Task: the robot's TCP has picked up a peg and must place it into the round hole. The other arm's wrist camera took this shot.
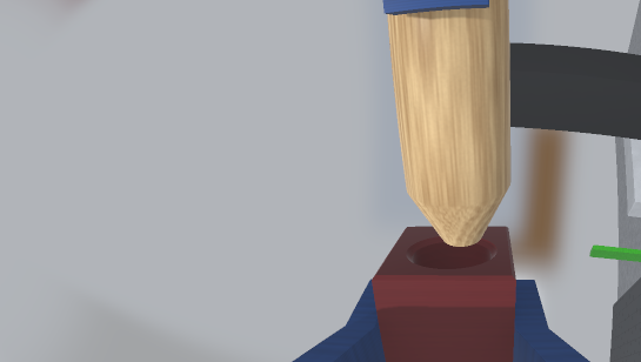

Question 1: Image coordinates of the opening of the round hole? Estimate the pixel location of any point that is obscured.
(451, 250)

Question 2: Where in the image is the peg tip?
(462, 236)

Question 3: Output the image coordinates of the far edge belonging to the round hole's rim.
(451, 236)

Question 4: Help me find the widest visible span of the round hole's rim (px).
80

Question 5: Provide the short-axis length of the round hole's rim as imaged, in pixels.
30

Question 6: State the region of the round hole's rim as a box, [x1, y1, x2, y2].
[411, 236, 491, 266]

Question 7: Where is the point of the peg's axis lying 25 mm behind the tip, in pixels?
(456, 155)

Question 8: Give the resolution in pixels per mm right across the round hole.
2.8

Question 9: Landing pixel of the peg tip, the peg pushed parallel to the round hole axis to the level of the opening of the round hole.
(463, 274)

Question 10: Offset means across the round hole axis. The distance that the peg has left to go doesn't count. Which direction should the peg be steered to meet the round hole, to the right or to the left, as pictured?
It should be steered to the left.

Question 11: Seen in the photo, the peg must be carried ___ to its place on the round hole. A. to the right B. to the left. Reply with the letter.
B

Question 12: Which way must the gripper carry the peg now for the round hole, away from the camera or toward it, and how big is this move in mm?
Away from the camera, 20.9 mm.

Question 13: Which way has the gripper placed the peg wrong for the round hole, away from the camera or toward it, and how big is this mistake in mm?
Toward the camera, 20.9 mm.

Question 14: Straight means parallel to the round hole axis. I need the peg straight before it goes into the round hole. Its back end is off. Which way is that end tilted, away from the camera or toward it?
Toward the camera.

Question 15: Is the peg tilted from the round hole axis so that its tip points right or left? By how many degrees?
2.7° right
